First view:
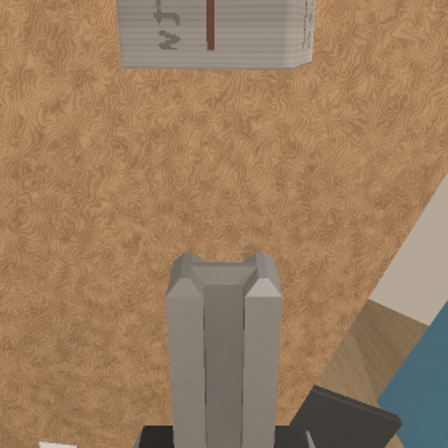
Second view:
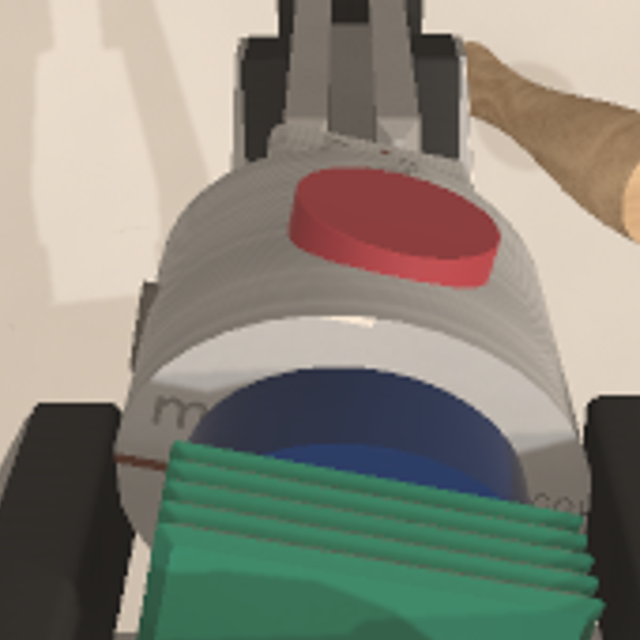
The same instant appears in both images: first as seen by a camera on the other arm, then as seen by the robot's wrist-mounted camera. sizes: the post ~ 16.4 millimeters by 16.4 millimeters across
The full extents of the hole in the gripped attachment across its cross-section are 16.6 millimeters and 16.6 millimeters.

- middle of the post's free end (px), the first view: [223, 264]
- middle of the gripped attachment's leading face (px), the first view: [222, 65]
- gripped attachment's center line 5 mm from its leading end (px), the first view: [222, 17]
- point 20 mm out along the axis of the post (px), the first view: [223, 107]
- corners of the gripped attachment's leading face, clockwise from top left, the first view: [117, 68], [169, 61], [312, 63], [291, 70]
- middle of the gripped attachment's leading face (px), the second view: [352, 235]
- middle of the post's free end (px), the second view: [352, 189]
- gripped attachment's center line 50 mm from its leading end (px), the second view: [355, 491]
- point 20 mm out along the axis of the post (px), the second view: [353, 257]
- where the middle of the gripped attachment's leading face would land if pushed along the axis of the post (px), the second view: [351, 154]
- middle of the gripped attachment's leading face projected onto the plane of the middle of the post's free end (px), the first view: [223, 255]
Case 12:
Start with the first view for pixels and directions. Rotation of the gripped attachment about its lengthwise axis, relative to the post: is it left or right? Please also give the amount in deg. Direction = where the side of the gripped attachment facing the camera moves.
left, 13 degrees
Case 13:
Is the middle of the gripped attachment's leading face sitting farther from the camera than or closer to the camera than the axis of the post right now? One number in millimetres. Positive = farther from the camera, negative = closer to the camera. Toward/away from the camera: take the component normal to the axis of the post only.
4.5
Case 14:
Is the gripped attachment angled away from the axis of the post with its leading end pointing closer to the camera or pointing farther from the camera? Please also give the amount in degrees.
0 degrees
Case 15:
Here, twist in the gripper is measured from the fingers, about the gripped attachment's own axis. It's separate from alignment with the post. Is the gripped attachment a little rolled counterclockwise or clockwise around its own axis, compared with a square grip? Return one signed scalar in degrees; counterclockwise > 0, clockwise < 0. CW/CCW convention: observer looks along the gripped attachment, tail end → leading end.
-13
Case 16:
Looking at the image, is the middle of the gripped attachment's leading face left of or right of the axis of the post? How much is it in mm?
left, 0.1 mm
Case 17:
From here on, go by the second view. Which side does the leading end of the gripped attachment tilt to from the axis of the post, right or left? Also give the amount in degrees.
0 degrees
